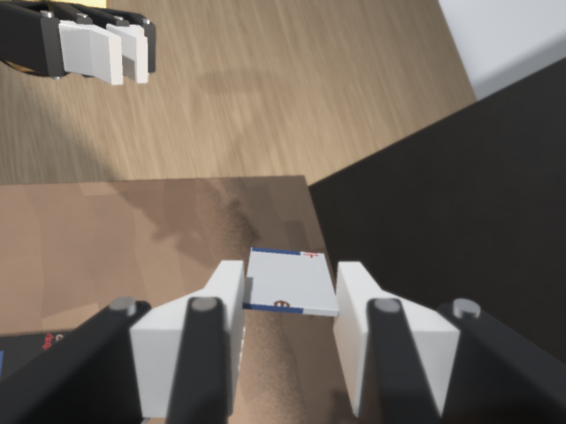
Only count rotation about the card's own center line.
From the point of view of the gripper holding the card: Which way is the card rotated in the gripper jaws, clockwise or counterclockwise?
clockwise
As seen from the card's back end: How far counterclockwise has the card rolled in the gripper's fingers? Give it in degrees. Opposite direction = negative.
-5
